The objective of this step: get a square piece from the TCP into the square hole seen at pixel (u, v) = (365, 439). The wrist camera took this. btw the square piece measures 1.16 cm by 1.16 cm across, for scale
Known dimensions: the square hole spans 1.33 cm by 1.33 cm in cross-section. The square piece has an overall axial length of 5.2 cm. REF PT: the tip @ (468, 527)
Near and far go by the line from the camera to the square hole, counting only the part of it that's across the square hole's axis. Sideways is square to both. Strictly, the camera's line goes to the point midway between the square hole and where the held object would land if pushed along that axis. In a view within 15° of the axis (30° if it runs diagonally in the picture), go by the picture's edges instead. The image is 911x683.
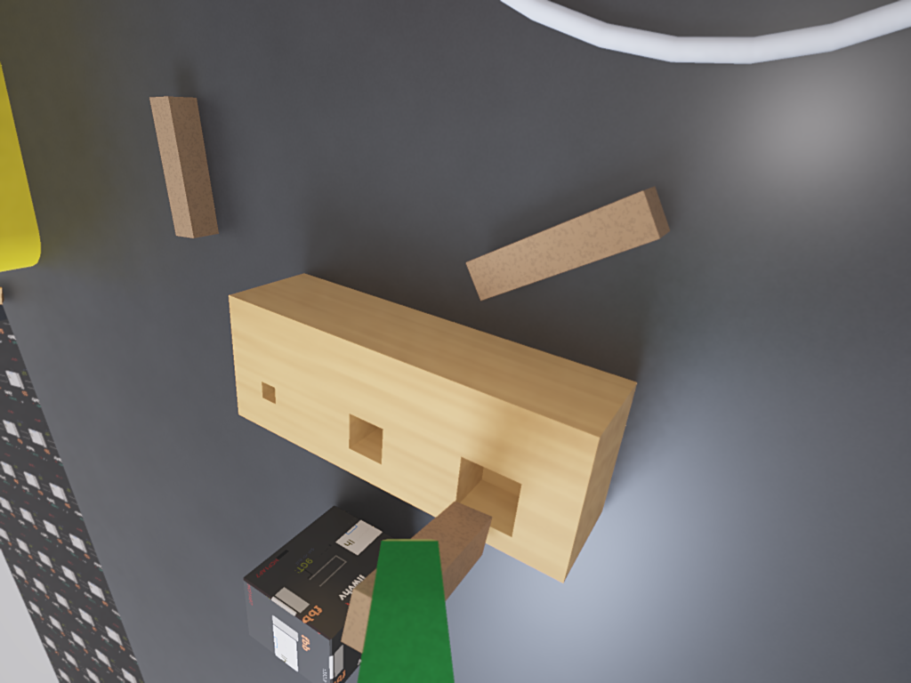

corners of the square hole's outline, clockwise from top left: (349, 413), (383, 428), (381, 464), (348, 448)
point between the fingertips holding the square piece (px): (408, 589)
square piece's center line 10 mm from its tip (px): (454, 541)
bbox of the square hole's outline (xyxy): [348, 413, 383, 464]
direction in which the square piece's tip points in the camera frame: [0.38, -0.06, 0.92]
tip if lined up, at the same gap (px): (358, 444)
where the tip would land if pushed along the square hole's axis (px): (474, 520)
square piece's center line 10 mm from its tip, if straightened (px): (449, 549)

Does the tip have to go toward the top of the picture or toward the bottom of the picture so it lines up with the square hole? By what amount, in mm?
39.2 mm up

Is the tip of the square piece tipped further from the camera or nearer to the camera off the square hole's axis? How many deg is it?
18° further

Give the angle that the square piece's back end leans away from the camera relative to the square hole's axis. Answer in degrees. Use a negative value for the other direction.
-18

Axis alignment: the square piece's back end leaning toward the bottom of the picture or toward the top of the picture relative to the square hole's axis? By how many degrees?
4° up

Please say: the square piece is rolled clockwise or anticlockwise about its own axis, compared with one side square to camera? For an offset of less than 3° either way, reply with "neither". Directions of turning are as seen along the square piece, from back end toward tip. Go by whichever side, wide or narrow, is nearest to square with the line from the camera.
anticlockwise

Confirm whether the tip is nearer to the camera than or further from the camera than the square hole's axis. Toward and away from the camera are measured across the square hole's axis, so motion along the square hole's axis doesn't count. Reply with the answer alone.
nearer

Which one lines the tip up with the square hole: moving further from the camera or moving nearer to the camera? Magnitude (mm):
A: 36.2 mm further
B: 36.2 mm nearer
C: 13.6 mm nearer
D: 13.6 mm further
D
